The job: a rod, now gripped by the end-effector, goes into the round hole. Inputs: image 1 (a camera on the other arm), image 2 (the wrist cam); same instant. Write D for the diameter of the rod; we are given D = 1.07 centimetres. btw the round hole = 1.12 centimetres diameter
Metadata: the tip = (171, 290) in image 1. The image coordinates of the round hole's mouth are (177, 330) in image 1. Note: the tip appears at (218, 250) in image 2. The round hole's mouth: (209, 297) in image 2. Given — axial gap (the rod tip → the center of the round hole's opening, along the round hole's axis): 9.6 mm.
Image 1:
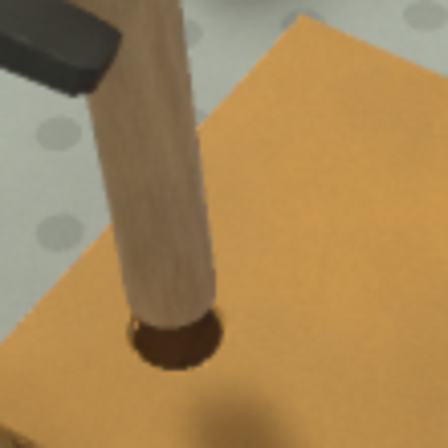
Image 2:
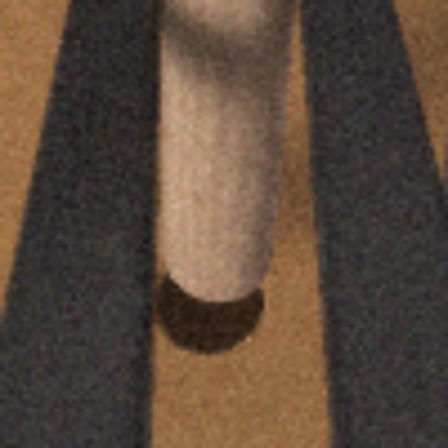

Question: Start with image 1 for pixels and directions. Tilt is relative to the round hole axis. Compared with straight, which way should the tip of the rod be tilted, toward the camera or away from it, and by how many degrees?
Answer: Toward the camera, 2°
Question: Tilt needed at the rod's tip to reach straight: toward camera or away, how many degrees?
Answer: Toward, 2°
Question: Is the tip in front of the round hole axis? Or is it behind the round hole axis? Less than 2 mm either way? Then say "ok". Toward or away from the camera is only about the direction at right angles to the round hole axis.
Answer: ok
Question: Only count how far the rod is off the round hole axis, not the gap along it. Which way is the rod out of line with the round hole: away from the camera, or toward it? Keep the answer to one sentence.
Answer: It is out of line toward the camera.
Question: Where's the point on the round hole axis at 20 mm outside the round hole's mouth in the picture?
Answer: (165, 225)
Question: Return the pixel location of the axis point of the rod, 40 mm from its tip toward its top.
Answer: (132, 50)
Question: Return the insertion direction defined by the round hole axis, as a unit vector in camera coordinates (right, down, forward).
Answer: [0.02, 0.60, 0.80]
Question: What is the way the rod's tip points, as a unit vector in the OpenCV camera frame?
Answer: [0.04, 0.57, 0.82]
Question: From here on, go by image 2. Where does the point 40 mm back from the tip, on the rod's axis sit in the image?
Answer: (228, 31)
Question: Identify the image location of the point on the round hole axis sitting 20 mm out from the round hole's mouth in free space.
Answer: (205, 203)
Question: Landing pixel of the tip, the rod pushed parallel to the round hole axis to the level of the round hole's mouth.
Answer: (220, 293)
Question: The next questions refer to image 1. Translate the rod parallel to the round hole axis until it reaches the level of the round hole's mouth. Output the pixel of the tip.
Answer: (176, 338)
